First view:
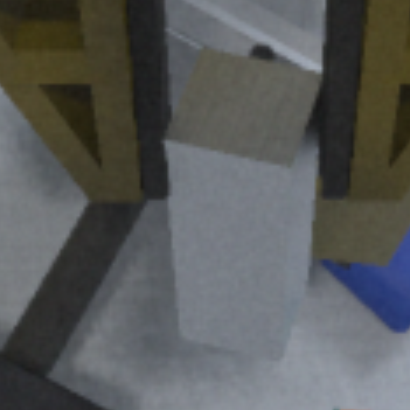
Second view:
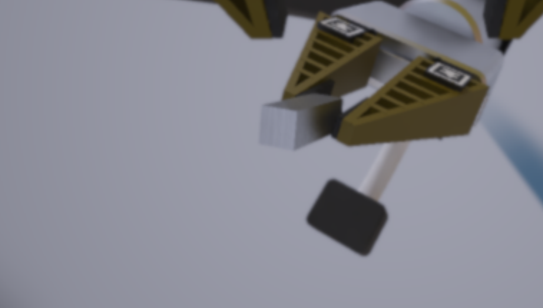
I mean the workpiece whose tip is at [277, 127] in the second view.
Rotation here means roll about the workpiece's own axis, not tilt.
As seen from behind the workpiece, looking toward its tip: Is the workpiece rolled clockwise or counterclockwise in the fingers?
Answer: Clockwise

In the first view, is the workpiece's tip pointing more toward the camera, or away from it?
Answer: Away

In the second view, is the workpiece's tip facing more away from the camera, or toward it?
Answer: Toward

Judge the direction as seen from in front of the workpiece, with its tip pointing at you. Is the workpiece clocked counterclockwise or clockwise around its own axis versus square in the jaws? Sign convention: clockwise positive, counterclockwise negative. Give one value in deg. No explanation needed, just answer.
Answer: -16

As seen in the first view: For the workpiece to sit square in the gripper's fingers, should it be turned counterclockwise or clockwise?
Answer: Counterclockwise
